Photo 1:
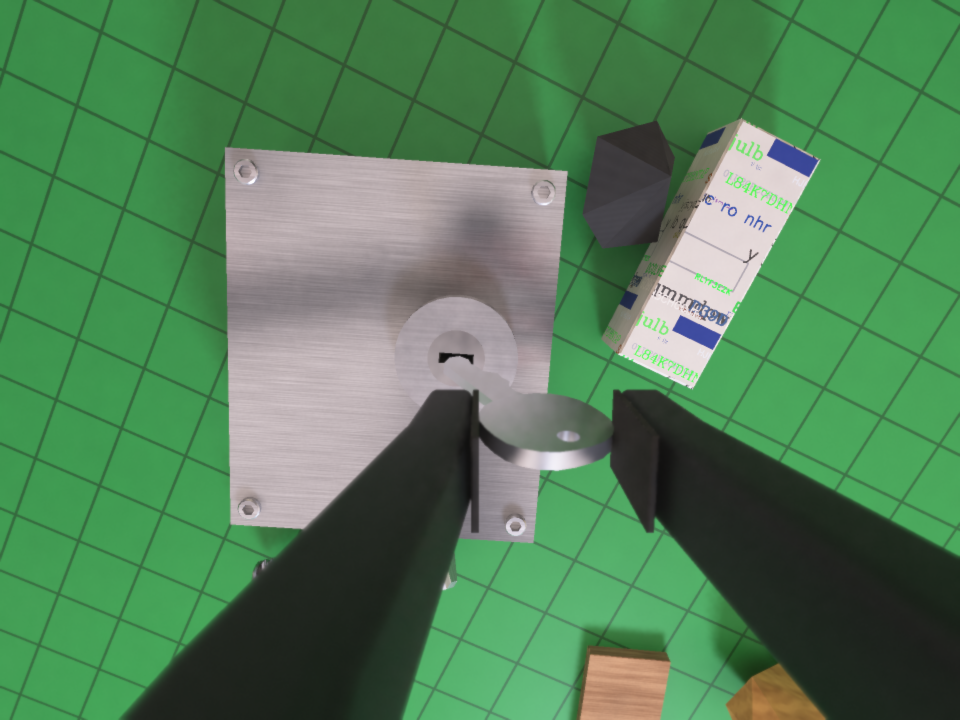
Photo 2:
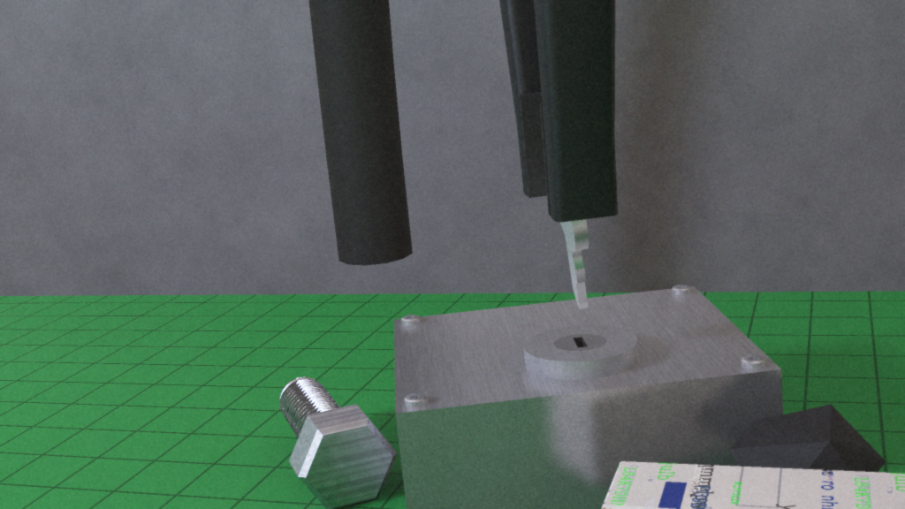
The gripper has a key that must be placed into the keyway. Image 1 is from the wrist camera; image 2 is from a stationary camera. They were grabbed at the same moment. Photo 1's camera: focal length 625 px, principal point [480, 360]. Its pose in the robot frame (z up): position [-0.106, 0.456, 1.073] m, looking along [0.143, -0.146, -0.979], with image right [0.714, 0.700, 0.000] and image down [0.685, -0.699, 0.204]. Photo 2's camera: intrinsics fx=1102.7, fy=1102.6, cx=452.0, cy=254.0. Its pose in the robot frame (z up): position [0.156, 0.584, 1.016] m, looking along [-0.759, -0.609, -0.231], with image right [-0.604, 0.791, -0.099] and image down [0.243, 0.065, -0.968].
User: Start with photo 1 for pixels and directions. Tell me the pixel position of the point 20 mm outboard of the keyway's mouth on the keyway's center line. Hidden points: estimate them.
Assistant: [452, 377]

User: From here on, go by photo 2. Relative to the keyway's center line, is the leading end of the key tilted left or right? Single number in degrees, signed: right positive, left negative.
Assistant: 3

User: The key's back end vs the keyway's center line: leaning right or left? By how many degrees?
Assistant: left, 3 degrees

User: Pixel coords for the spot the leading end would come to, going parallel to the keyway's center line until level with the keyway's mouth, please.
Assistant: [585, 341]

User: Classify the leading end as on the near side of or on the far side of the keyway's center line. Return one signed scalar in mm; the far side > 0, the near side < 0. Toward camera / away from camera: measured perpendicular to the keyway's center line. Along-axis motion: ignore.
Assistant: 0.3

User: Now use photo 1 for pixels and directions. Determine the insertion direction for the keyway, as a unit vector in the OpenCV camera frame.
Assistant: [0.00, -0.20, 0.98]

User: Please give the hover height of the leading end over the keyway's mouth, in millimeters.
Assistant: 10.4 mm

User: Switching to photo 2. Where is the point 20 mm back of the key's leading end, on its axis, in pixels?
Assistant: [574, 252]

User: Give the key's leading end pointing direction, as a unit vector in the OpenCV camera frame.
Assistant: [0.18, 0.71, 0.68]

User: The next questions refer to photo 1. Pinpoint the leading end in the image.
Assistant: [454, 361]

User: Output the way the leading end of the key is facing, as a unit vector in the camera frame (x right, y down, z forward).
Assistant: [-0.48, -0.33, 0.82]

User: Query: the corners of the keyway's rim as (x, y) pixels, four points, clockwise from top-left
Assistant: [439, 352], [473, 354], [473, 364], [438, 362]

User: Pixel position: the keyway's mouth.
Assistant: [456, 358]

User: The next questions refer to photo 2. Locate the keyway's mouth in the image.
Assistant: [580, 342]

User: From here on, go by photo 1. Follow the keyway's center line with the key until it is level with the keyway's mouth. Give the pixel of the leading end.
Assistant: [456, 353]

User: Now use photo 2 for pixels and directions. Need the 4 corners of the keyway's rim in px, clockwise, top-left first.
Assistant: [572, 338], [582, 337], [587, 346], [577, 347]

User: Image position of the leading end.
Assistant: [582, 305]

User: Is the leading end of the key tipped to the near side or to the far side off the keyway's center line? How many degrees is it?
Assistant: far side, 30 degrees

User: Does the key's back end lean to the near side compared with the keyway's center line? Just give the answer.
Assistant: yes

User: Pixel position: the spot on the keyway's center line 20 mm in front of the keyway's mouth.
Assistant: [574, 272]

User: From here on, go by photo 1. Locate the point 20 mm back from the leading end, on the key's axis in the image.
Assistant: [497, 393]
